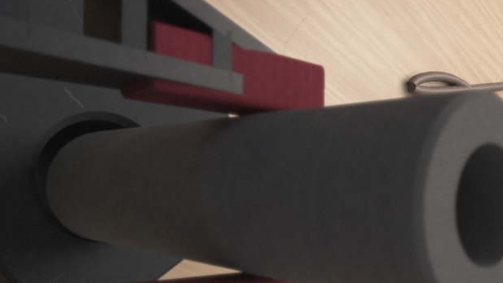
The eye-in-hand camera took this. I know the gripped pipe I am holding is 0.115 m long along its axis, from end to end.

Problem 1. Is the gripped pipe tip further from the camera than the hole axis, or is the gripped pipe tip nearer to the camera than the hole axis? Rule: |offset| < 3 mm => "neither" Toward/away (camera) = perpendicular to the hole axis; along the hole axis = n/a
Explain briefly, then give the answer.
Leading end at (107, 186), hole at (104, 177)
Gap along the axis ≈ 2.0 mm
Pushed straight in, it lands at (104, 186)
Its miss has a component of 0.9 px nearer to the camera
Scale that way ≈ 4.02 px/mm
Offset = 0.9 / 4.02 = 0.2 mm
So: neither
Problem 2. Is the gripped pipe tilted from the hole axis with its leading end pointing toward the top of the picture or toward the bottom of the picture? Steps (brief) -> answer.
Leading end at (107, 186)
50 mm back along its center line: (210, 191)
If it were straight, that would be at (210, 182)
The difference has a component of 8.8 px toward the bottom of the picture
At about 4.99 px/mm, that's 8.8 / 4.99 = 1.8 mm
Its rear end leans asin(1.8 / 50) = 2° that way, so its leading end points toward the top of the picture
So: up
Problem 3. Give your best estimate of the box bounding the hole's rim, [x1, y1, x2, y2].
[38, 119, 161, 234]
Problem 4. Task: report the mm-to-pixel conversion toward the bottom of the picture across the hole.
3.8
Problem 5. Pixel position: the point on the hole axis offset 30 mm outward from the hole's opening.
(158, 173)
